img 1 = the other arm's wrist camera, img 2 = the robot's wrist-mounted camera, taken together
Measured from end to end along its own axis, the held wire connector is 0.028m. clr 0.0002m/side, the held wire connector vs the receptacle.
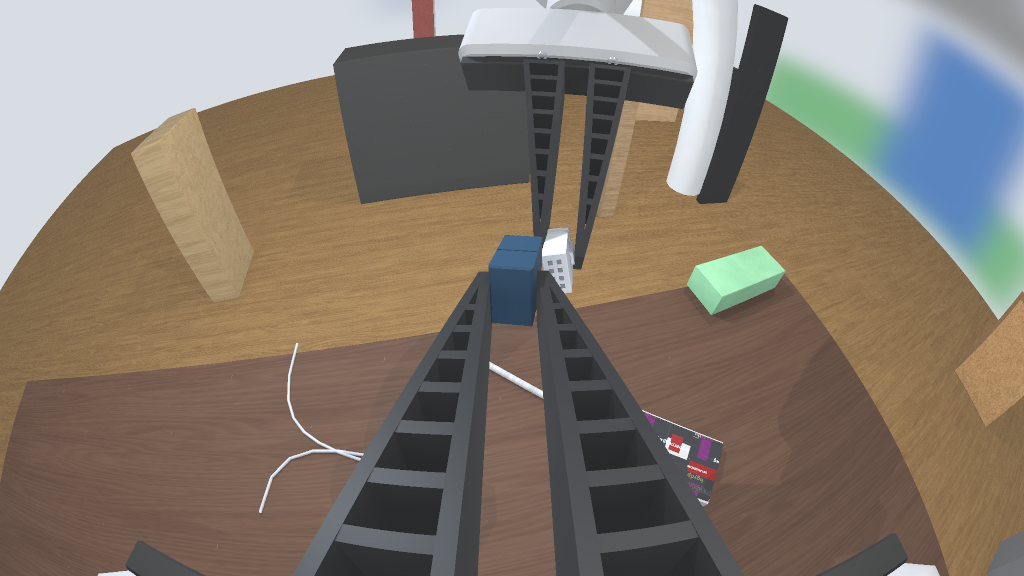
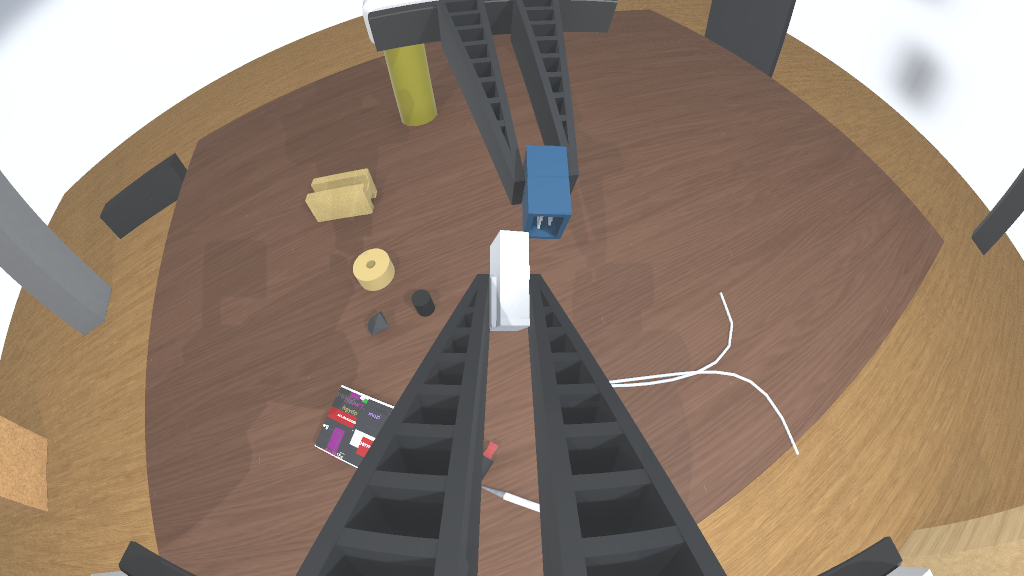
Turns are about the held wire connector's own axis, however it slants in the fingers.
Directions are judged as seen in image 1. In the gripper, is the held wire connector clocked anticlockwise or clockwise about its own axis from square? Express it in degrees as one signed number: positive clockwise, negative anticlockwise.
-14
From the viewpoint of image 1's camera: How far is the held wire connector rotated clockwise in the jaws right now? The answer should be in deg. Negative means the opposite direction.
-14
